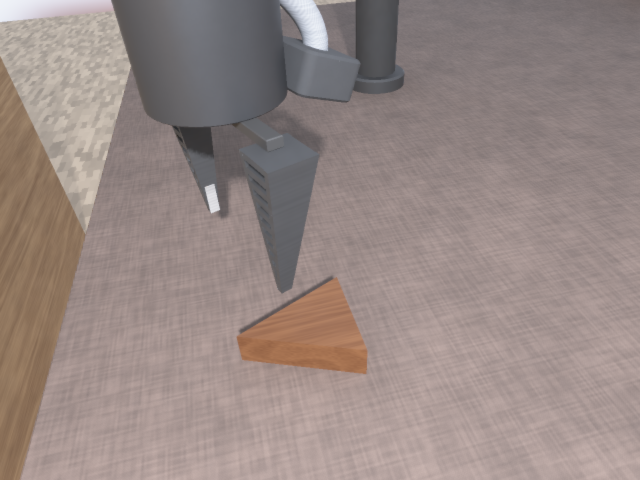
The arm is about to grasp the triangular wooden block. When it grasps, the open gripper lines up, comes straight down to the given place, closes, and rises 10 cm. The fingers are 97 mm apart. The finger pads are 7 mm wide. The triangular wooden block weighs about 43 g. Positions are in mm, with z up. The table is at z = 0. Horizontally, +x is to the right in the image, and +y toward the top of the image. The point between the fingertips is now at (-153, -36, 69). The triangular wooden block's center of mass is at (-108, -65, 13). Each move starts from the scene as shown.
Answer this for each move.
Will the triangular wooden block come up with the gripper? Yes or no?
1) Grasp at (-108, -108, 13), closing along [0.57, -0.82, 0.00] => No
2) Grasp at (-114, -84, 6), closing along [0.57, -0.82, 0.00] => Yes
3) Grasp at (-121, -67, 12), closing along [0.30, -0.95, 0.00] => Yes
